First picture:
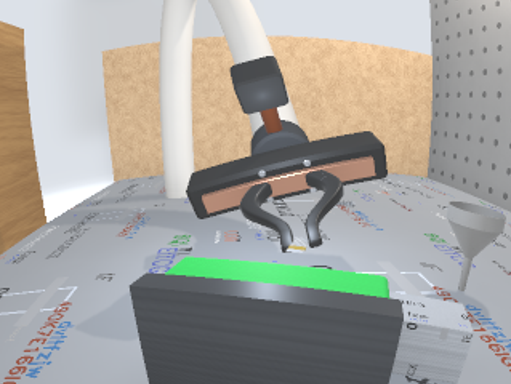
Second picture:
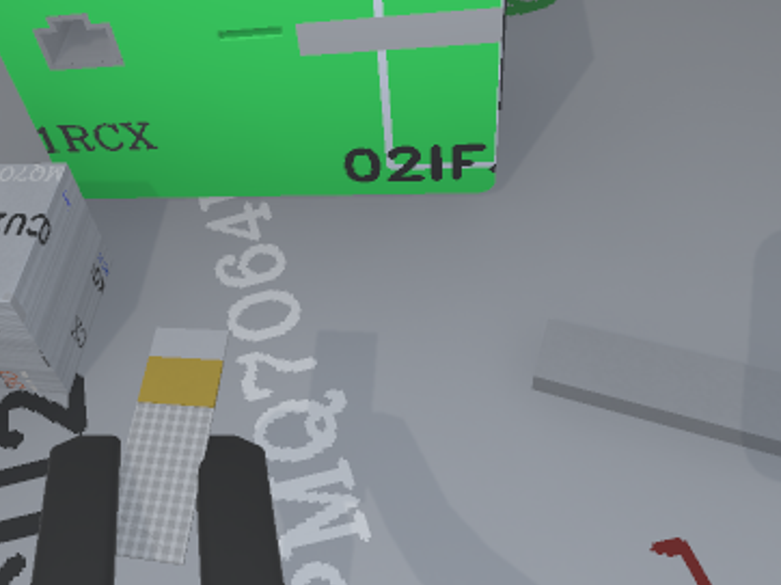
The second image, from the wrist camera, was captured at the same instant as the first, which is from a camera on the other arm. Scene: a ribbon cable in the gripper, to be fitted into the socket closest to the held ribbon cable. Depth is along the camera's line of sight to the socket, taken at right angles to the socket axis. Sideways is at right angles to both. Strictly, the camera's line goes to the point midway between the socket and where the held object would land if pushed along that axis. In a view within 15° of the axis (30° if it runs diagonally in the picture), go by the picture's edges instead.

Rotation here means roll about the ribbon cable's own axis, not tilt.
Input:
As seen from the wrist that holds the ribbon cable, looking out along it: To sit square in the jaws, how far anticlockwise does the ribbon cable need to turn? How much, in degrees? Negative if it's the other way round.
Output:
-16
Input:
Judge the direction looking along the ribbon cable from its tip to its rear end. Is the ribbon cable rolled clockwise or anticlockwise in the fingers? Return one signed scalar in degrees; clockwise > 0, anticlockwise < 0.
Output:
16
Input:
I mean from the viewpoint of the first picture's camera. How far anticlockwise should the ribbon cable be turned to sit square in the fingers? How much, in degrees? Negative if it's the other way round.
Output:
16
